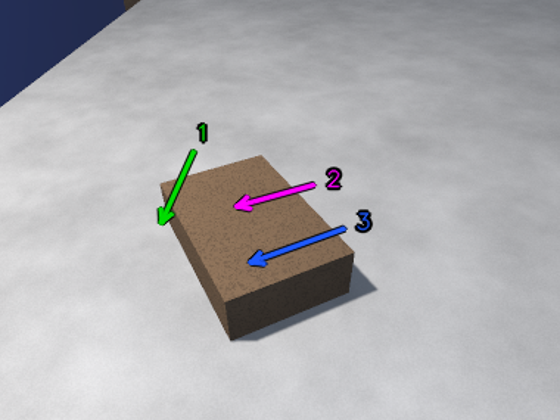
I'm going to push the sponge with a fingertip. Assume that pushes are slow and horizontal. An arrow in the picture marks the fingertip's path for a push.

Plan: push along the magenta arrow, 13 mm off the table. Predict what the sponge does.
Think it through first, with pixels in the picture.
The push goes from (313, 185) to (237, 206).
In the picture, it goes mostly left.
The center of mass is at (248, 234).
The push's line passes above the center of mass.
Pushing left, above the center of mass, turns it counterclockwise.
Answer: It slides, and turns counterclockwise by about 25° (seen from above).
